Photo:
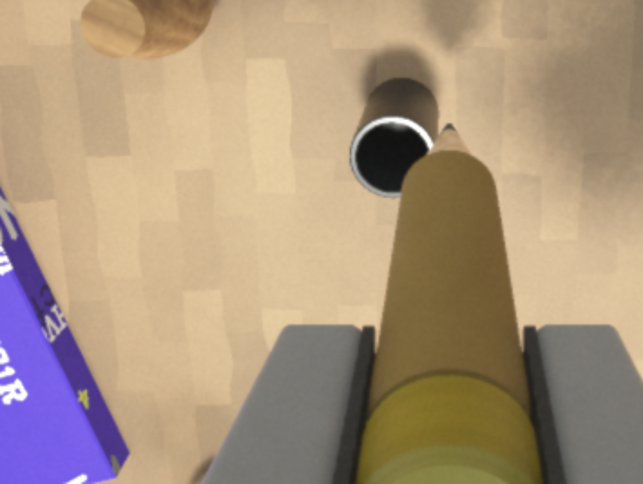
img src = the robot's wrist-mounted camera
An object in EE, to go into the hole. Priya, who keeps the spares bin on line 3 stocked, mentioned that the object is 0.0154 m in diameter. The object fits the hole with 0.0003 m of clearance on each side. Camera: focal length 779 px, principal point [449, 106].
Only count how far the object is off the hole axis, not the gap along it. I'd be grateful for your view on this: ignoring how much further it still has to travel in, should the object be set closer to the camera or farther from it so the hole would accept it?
farther

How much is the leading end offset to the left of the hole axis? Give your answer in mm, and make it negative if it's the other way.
-11

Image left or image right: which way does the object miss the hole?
Image right
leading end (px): [449, 126]
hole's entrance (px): [392, 158]
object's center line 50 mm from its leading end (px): [449, 230]
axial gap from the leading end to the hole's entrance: 1 mm
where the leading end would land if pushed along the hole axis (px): [449, 124]
